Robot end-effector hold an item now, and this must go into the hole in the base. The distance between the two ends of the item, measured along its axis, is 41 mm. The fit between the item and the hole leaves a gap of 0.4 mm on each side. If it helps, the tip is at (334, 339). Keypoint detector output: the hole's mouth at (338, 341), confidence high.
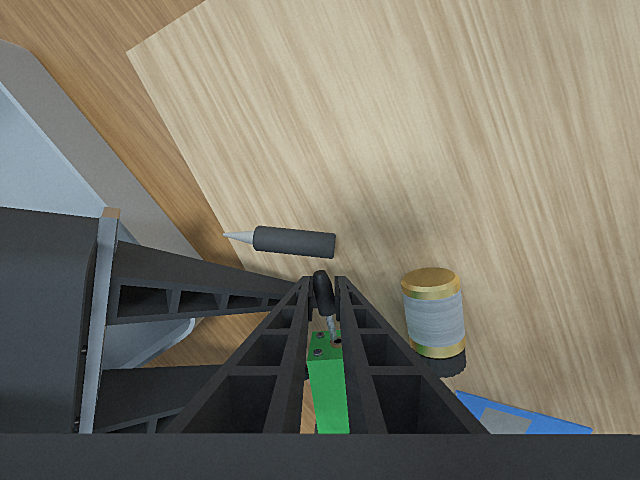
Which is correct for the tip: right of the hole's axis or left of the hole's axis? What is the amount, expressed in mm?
left, 2.0 mm

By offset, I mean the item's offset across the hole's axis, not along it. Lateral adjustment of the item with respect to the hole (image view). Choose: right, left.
Right

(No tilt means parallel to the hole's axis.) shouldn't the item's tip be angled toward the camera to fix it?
yes

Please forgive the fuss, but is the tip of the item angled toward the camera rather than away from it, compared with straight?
No

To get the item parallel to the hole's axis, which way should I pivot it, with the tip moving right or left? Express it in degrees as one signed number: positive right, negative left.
-4

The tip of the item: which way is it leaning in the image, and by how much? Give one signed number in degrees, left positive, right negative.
-4°
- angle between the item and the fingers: 85 deg
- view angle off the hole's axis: 57 deg
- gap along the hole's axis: 1.7 mm
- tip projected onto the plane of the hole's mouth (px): (334, 341)
